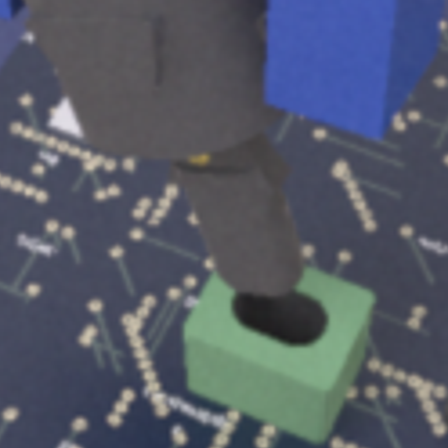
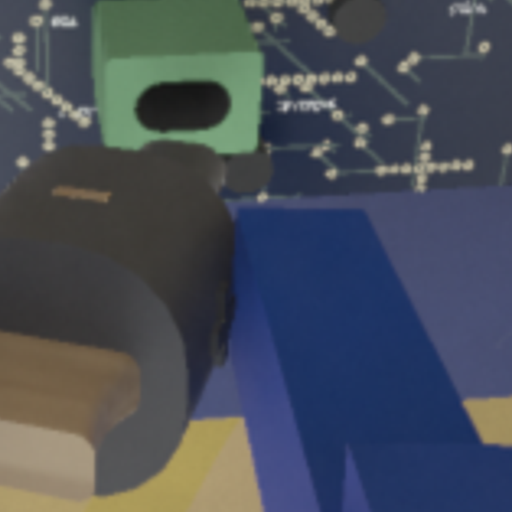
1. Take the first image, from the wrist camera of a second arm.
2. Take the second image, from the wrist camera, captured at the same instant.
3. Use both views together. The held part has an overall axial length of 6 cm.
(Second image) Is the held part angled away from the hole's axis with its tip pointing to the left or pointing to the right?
right
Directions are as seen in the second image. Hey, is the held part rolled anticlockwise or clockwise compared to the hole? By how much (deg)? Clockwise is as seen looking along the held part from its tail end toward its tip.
1° anticlockwise
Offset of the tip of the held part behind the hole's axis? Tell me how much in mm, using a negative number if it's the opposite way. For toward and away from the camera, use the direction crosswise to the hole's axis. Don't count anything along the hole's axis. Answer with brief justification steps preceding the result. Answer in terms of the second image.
The second image: tip at (183, 162), hole at (183, 106)
The first image: tip at (264, 278), hole at (279, 312)
Let g be the gap along the axis, d the offset away from the second image's camera, and s the offset to the right in the second image
s ≈ -1.8 mm
In the second image it looks 6.4 mm out along the axis: 0.55 g + 0.84 d + 0.01 s = 6.4
In the first image it looks 3.9 mm out along the axis: 0.48 g - 0.87 d - 0.1 s = 3.9
Solving: g = 9.9 mm, d = 1.2 mm
Answer: +1.2
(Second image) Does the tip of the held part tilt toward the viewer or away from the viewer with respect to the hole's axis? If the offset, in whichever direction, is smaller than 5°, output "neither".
away
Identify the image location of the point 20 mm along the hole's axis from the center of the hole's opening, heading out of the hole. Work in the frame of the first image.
(284, 225)
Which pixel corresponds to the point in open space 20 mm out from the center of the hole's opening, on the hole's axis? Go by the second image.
(210, 200)
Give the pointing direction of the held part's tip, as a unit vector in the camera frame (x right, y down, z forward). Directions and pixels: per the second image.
[0.30, -0.29, 0.91]
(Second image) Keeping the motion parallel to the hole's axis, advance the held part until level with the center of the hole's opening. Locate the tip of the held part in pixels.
(171, 118)
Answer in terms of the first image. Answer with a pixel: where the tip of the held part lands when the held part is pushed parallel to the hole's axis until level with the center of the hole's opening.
(263, 318)
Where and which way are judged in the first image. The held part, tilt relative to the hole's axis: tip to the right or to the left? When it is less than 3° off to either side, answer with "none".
right
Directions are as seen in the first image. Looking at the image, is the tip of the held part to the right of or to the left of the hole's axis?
left
